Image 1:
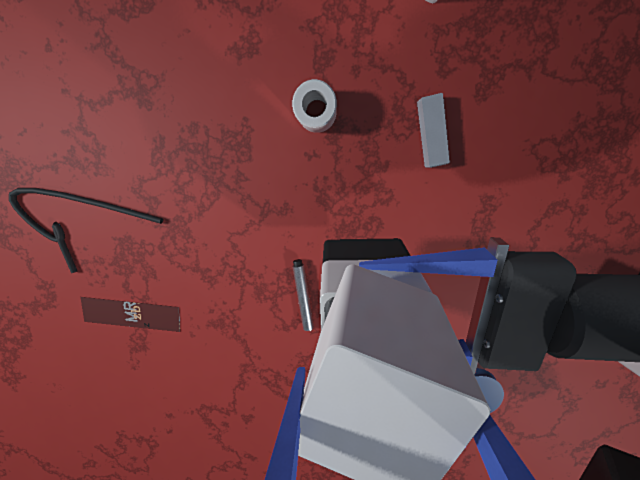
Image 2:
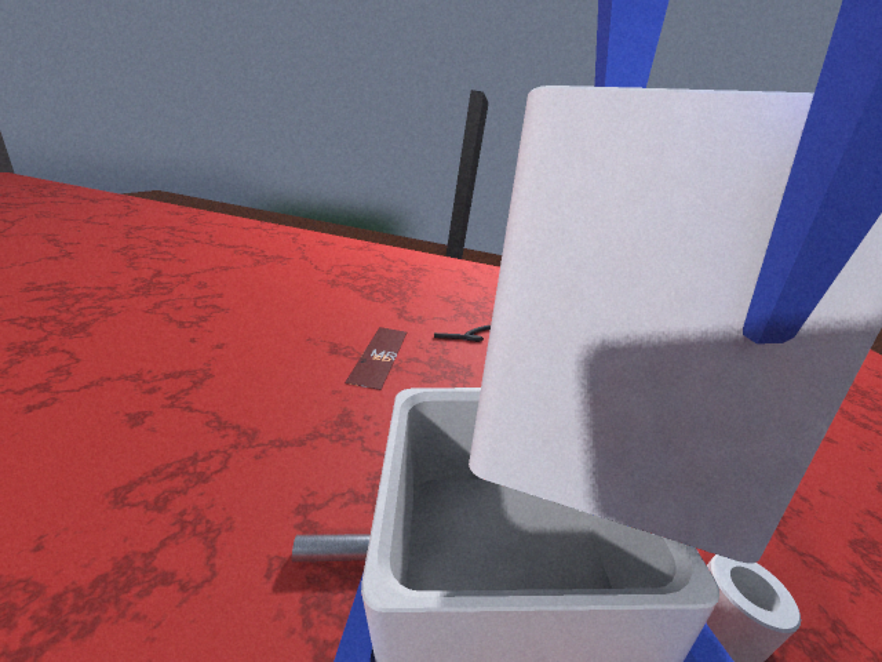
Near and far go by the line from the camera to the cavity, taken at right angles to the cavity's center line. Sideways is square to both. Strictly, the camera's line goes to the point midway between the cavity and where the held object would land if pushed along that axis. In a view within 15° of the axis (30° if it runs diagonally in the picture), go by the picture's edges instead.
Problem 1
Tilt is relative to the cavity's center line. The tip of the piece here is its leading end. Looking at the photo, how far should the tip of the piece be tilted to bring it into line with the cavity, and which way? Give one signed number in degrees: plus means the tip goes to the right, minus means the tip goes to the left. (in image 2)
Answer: 4°
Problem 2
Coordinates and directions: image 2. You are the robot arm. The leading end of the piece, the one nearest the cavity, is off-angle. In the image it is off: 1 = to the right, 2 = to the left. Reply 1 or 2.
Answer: 2
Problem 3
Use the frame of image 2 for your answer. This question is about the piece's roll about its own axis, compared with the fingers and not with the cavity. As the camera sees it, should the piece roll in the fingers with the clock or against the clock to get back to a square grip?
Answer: against the clock
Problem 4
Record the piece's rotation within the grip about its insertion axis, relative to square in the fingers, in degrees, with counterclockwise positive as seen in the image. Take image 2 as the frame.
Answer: -20°
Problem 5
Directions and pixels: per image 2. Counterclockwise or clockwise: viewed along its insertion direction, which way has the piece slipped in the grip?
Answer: It has slipped clockwise in the grip.
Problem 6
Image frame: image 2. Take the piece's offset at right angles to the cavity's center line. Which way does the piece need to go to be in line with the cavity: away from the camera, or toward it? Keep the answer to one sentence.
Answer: It needs to go toward the camera.
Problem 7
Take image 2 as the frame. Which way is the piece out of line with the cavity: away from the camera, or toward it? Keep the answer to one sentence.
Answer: It is out of line away from the camera.
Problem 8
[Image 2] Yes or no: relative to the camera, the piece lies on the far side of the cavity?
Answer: Yes
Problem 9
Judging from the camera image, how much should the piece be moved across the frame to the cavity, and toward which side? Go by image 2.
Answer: 16.6 mm toward the left
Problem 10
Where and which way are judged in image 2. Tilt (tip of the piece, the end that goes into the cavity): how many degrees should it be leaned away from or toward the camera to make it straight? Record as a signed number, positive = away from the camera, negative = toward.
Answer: 10°
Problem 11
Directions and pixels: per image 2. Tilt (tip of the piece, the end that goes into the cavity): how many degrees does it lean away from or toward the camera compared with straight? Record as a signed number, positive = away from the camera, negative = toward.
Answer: -10°
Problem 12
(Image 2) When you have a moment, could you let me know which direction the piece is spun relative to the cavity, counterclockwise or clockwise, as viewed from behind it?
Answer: Clockwise
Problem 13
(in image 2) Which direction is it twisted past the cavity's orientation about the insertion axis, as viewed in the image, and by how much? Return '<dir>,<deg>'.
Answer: clockwise,19
